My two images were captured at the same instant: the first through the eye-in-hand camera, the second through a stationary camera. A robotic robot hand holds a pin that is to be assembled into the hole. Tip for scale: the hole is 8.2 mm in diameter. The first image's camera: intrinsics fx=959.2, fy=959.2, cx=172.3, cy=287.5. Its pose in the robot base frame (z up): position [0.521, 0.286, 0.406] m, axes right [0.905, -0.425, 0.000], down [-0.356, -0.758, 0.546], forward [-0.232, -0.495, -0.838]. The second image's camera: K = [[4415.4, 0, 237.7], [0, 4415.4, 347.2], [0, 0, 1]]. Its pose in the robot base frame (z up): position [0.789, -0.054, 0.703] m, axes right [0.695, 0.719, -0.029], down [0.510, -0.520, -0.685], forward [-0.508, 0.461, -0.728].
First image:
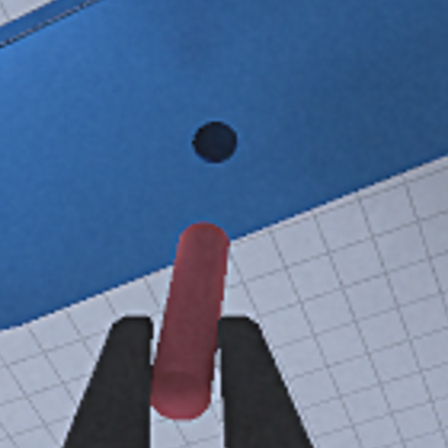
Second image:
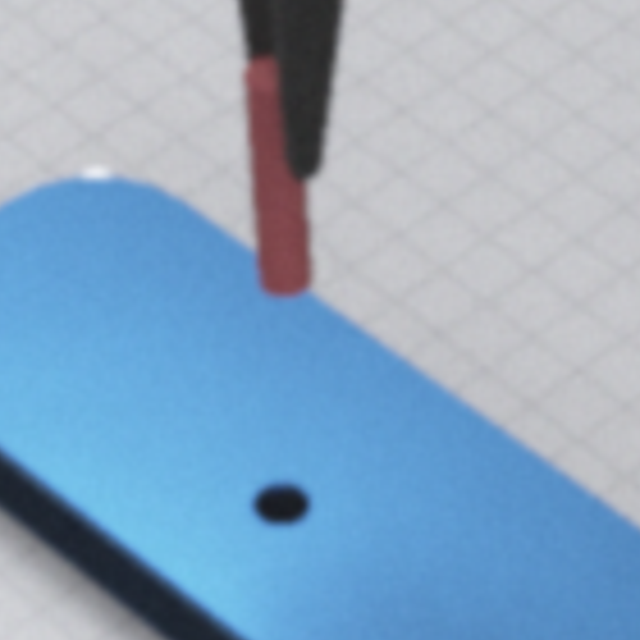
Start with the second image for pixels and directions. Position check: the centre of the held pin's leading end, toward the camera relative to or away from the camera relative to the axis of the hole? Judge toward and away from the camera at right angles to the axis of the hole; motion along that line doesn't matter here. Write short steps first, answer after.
The second image: tip at [285, 280], hole at [281, 504]
The first image: tip at [204, 244], hole at [215, 142]
Let g be the gap along the axis, d the offset away from the second image's camera, and s the offset to the right in the second image
s ≈ 1.5 mm
In the second image it looks 29.3 mm out along the axis: 0.66 g + 0.75 d = 29.3
In the first image it looks -2.8 mm across the axis (right is positive): -0.91 d + 0.41 s = -2.8
Solving: g = 40.1 mm, d = 3.8 mm
=> away

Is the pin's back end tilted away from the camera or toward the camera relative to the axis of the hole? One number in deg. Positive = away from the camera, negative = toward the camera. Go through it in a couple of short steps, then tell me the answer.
Tip at [285, 280]
30 mm back along its center line: [273, 98]
If it were straight, that would be at [280, 114]
The difference has a component of 17.5 px away from the camera
At about 5.47 px/mm, that's 17.5 / 5.47 = 3.2 mm
Its back end leans asin(3.2 / 30) = 6° that way, so its tip points toward the camera
=> 6
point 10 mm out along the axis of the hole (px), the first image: [217, 167]
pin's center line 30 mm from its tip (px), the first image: [182, 374]
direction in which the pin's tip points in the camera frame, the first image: [0.11, -0.54, 0.84]
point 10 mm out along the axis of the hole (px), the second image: [280, 455]
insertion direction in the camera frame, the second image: [0.03, 0.69, 0.73]
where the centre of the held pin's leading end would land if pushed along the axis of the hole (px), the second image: [291, 483]
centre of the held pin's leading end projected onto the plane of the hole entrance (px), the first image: [198, 129]
